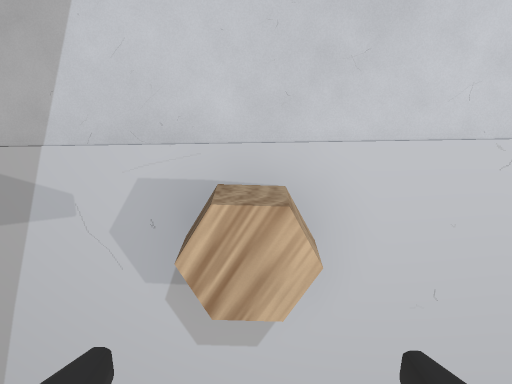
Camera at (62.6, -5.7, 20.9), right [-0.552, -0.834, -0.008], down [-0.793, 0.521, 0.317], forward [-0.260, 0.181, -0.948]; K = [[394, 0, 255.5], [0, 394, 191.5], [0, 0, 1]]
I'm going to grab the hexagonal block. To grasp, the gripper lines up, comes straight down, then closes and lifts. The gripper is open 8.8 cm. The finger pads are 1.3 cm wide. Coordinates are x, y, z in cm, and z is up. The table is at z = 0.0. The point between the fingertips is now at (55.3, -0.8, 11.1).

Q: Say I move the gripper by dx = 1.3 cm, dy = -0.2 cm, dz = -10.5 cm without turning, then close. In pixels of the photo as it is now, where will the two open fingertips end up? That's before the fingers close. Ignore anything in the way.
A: (167, 205) and (327, 206)

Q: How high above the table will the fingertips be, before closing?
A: 0.6 cm

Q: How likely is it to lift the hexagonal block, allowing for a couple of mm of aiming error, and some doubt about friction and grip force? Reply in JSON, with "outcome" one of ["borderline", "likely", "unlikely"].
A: {"outcome": "borderline"}
